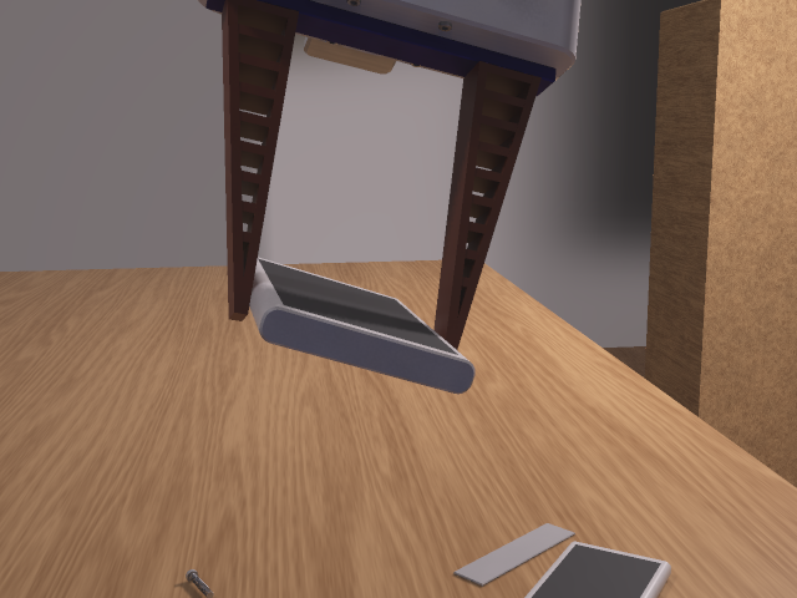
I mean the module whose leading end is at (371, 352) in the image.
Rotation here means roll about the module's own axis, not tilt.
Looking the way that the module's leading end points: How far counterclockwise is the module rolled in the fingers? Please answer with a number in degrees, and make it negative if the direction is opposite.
5

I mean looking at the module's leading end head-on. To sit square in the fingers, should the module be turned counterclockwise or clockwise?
counterclockwise
